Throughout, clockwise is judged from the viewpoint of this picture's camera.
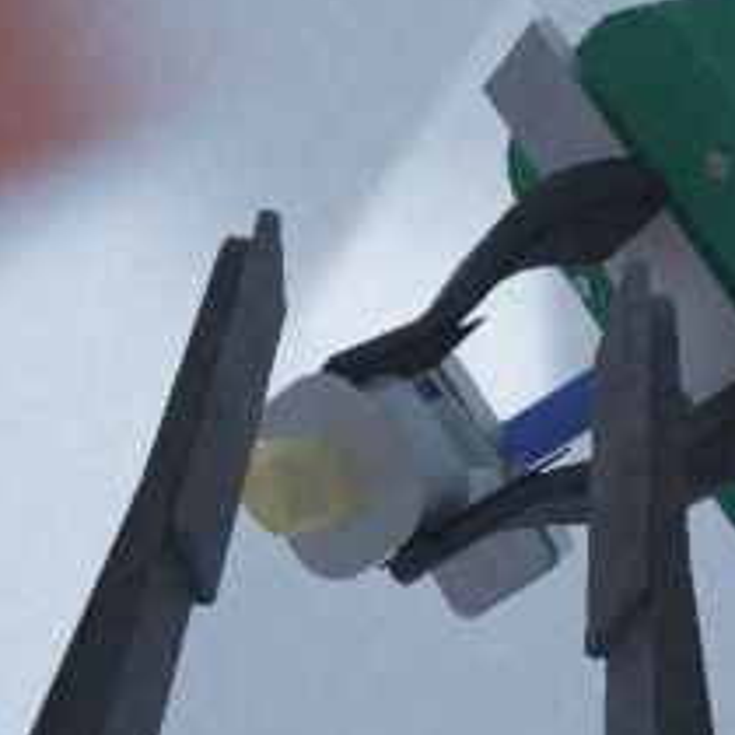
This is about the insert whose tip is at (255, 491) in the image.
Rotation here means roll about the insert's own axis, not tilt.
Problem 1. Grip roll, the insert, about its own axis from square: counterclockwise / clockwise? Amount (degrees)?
counterclockwise, 3°
